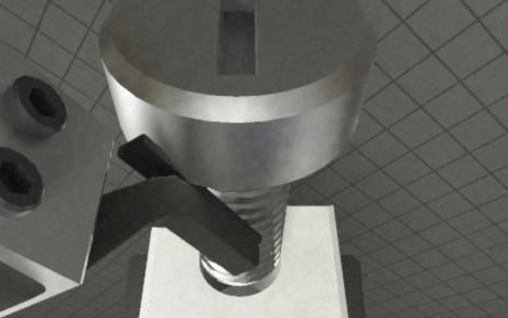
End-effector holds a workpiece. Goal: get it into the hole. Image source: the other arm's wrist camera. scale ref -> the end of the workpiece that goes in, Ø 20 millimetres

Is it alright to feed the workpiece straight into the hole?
Yes. It's lined up and straight, so slide it straight in.
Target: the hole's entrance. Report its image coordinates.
[240, 260]
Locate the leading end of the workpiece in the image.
[240, 251]
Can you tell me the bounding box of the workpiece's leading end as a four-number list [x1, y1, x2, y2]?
[202, 221, 277, 284]
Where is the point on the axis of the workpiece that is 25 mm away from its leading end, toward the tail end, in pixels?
[239, 182]
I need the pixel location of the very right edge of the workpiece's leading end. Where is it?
[277, 251]
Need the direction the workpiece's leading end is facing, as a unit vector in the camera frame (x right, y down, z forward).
[0.00, 0.56, 0.83]
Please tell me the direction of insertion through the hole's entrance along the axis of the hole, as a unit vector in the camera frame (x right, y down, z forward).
[0.00, 0.56, 0.83]
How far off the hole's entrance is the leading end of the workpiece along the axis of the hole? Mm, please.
4 mm
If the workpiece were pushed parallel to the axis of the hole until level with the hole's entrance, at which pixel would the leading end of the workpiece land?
[240, 260]
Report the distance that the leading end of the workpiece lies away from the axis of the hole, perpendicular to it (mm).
0 mm
